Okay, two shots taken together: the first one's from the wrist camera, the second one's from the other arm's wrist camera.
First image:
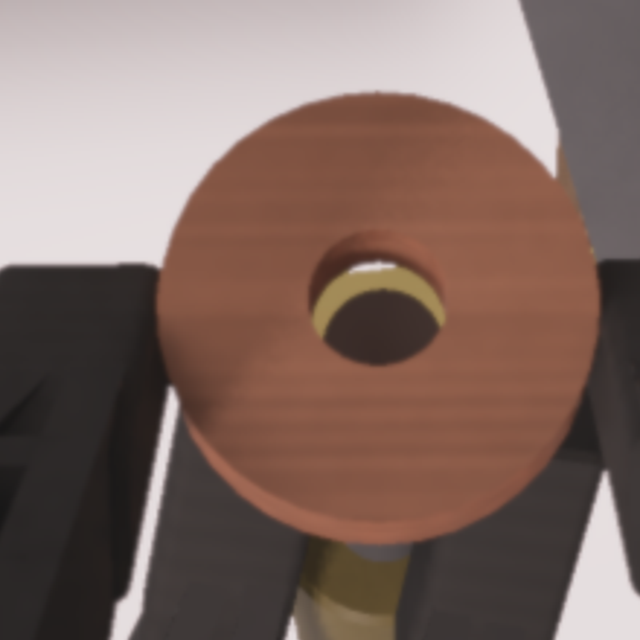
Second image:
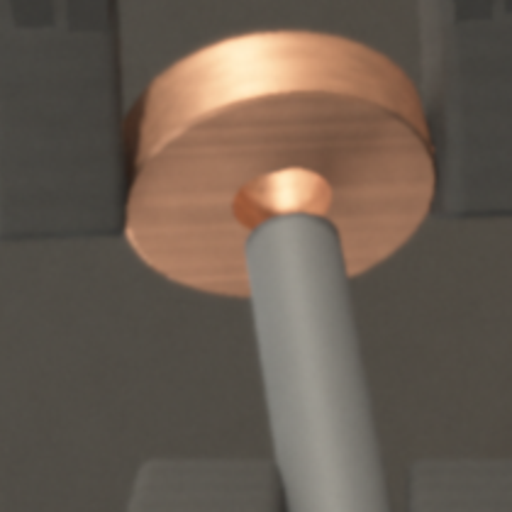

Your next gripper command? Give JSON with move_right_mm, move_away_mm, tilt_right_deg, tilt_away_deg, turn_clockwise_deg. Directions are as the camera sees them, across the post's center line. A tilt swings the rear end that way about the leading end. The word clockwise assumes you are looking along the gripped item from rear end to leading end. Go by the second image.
{"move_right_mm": 0.2, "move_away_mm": 0.0, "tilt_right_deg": 0, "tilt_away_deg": 0, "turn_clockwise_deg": 0}
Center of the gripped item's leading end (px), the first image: x=379, y=329
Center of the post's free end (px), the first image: x=383, y=348
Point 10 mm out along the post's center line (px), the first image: x=383, y=290
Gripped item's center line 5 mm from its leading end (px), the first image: x=378, y=299
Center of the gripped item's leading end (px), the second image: x=282, y=202
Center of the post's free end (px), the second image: x=292, y=242
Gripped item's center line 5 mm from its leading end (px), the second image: x=272, y=146
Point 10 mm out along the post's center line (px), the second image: x=272, y=130
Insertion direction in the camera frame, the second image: [0.15, 0.75, -0.65]
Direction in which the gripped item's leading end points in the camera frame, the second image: [0.16, 0.75, -0.65]
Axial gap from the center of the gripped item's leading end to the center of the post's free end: 3.5 mm
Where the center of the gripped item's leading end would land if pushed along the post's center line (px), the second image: x=289, y=243
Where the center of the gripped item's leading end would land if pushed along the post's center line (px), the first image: x=379, y=348
